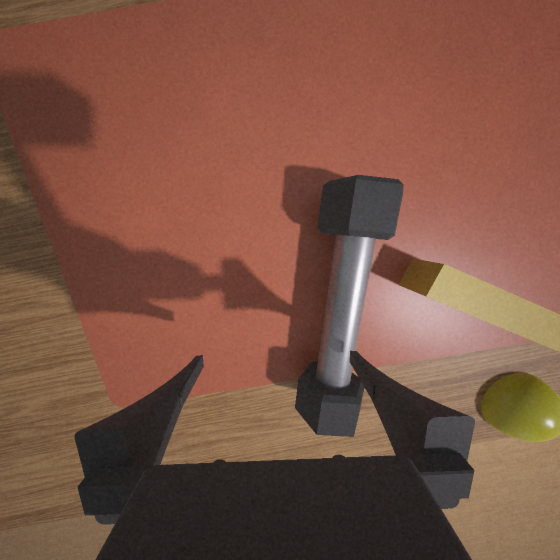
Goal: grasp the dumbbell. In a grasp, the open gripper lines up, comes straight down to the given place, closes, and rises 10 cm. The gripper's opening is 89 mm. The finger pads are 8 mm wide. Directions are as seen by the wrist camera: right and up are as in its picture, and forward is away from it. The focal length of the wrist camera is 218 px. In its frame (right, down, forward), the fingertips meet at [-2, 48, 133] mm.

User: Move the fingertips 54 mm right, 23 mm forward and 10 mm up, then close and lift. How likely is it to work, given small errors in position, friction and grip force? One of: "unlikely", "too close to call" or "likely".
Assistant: likely

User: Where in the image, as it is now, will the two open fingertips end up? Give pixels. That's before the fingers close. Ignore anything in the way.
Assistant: [290, 334] and [414, 330]

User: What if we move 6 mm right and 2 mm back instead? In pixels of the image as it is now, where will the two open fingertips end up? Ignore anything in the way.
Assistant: [211, 362] and [360, 357]

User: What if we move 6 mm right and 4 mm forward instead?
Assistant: [214, 358] and [356, 354]
